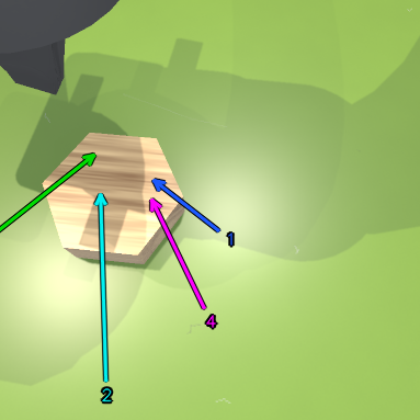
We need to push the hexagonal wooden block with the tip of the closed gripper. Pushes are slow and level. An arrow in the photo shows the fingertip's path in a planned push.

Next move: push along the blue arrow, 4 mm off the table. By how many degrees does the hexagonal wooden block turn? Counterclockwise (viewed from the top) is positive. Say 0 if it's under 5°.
30
